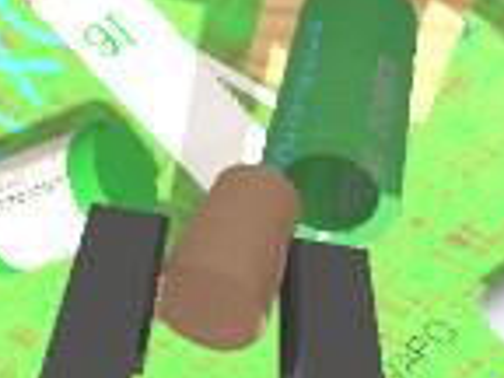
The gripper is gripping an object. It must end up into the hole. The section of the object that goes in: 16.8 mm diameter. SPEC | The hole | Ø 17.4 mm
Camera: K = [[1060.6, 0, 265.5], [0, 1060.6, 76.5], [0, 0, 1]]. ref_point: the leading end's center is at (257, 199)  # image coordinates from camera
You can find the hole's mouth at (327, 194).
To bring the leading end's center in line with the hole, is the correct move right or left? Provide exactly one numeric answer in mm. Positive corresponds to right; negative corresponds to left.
11.1

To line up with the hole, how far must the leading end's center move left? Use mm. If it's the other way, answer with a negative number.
-11.1
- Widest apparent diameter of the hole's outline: 104 px
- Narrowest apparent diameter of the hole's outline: 76 px
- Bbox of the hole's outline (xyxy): [276, 154, 378, 232]
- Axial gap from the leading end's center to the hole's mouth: 3.7 mm
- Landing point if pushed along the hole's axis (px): (261, 184)

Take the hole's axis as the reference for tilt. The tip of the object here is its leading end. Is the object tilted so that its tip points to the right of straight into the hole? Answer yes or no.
yes

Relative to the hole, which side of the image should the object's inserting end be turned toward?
Left
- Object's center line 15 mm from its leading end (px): (229, 261)
